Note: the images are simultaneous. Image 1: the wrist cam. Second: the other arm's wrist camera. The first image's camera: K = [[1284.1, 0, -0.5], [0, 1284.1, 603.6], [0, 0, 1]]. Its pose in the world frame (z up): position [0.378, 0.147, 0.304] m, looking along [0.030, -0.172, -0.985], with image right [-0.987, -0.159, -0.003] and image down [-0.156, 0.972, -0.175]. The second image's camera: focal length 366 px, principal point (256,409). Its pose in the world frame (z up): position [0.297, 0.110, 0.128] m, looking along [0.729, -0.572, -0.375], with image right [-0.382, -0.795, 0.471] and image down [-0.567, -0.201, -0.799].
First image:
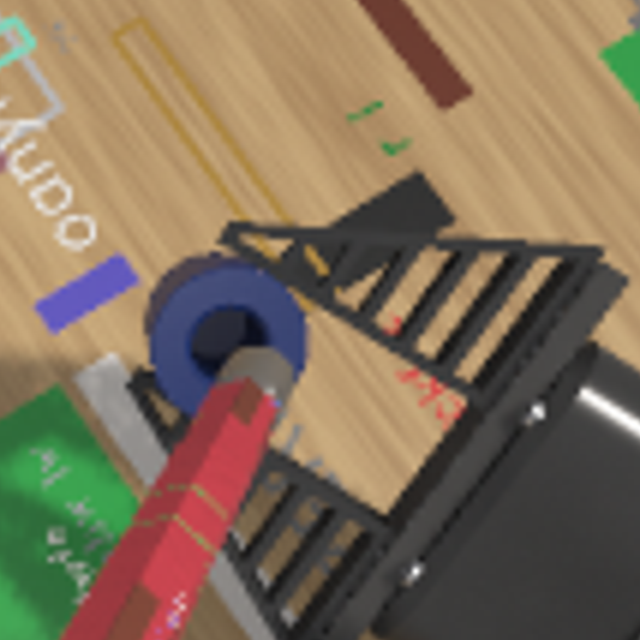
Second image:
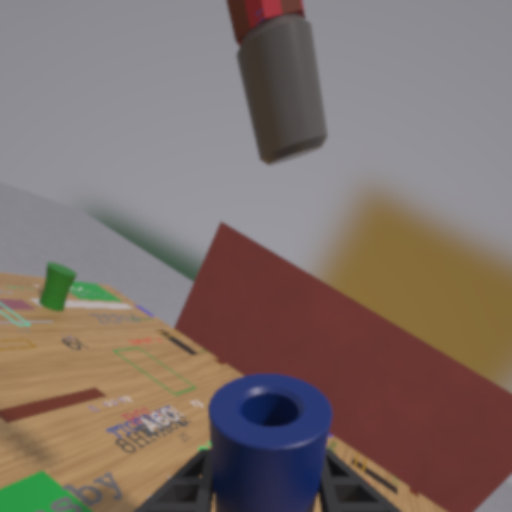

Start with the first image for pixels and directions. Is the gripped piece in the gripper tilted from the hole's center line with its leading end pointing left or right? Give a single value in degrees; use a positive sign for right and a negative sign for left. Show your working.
Leading end at (259,378)
50 mm back along its center line: (175,539)
If it were straight, that would be at (316,458)
The difference has a component of 132.7 px left
At about 10.1 px/mm, that's 132.7 / 10.1 = 13.1 mm
Its tail end leans asin(13.1 / 50) = 15° that way, so its leading end points right
=> 15
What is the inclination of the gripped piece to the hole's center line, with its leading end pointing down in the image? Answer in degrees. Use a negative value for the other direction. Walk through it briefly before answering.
Leading end at (259,378)
50 mm back along its center line: (175,539)
If it were straight, that would be at (316,458)
The difference has a component of 89.8 px down in the image
At about 9.73 px/mm, that's 89.8 / 9.73 = 9.2 mm
Its tail end leans asin(9.2 / 50) = 11° that way, so its leading end points up in the image
=> -11
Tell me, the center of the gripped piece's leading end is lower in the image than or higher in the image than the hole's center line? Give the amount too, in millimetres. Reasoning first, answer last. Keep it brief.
Leading end at (259,378), hole at (229,347)
Gap along the axis ≈ 43.6 mm
Pushed straight in, it lands at (230,337)
Its miss has a component of 9.9 px up in the image
Scale that way ≈ 6.09 px/mm
Offset = 9.9 / 6.09 = 1.6 mm
=> 1.6 mm higher
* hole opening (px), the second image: (270,405)
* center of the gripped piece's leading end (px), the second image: (294,156)
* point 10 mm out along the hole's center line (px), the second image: (272,364)
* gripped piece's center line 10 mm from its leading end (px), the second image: (277,66)
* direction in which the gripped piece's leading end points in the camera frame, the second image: [0.27, 0.84, 0.47]
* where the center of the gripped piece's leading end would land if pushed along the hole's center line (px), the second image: (276,403)
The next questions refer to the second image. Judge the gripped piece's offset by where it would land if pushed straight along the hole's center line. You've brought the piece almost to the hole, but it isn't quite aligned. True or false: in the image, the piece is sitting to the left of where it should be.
False
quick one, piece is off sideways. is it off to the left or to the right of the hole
to the right
